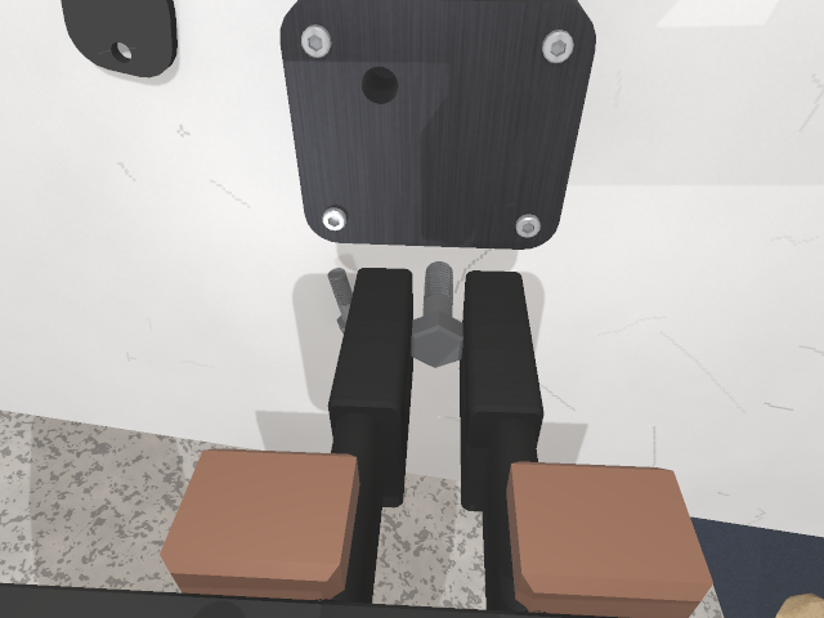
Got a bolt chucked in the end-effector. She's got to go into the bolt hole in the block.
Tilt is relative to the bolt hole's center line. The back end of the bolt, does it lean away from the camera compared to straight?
No
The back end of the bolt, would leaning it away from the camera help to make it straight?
Yes
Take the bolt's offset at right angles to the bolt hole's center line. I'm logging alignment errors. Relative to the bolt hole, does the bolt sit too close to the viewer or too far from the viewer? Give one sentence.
It sits too far from the viewer.
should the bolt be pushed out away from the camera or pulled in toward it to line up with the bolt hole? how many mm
pulled in toward the camera, 29 mm
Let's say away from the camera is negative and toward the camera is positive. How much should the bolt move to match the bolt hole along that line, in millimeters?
+29 mm
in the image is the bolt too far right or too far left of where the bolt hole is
too far right
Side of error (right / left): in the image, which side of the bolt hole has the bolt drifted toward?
Right
